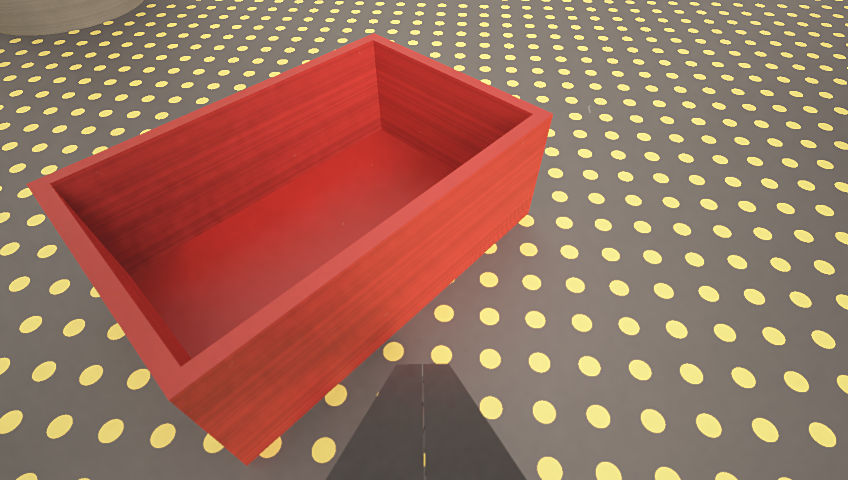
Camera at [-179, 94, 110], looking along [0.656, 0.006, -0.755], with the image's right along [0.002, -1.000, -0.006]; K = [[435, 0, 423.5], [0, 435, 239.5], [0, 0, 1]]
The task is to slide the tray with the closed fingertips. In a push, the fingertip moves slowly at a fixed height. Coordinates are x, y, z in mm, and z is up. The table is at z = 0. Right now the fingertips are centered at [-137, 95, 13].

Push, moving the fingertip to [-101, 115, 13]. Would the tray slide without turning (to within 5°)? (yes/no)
yes

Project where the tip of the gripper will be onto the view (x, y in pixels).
[354, 256]

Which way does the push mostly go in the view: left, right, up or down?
up

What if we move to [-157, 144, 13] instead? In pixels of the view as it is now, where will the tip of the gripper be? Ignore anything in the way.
[181, 476]
